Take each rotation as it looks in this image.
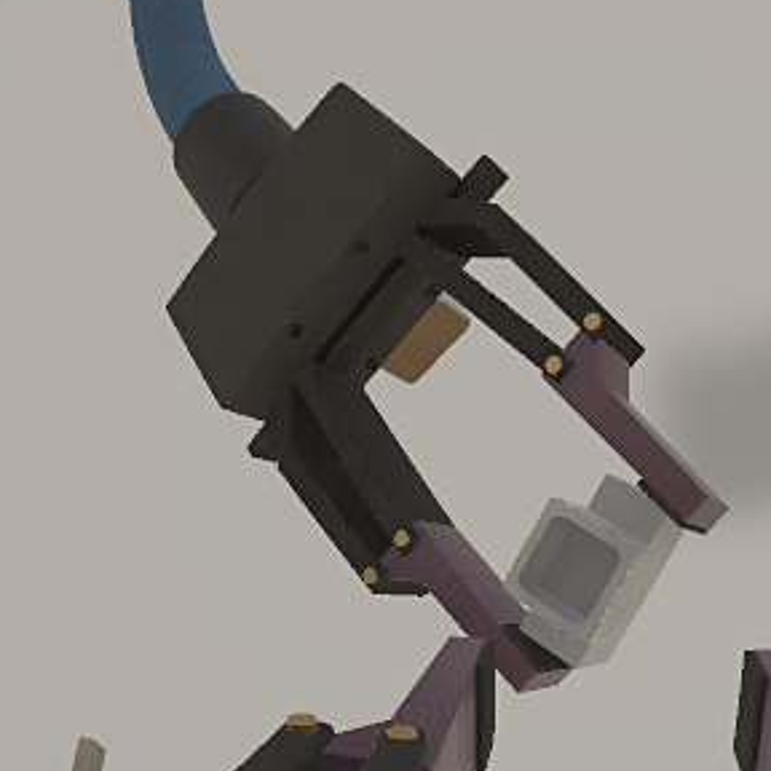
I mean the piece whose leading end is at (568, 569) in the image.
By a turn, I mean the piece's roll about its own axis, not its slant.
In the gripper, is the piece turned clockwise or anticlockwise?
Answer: Anticlockwise
